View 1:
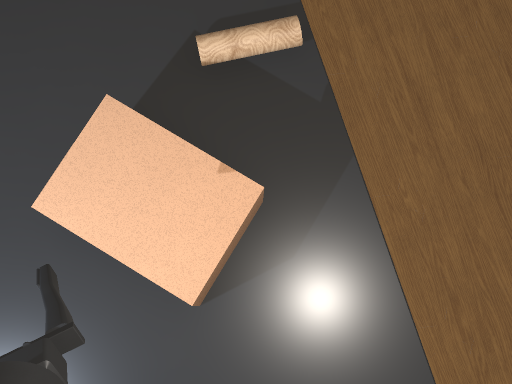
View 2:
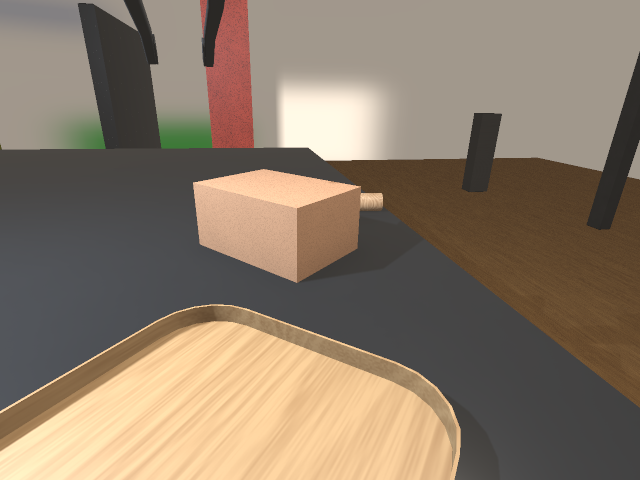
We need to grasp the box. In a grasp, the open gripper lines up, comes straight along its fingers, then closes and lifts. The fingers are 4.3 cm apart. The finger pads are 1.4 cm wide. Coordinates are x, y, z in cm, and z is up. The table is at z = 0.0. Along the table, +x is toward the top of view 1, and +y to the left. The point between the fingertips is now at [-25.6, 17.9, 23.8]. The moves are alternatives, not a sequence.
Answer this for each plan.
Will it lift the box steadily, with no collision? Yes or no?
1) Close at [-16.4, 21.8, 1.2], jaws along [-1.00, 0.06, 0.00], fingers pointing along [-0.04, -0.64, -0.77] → No
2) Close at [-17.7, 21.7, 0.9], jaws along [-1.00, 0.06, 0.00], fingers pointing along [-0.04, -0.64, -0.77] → No
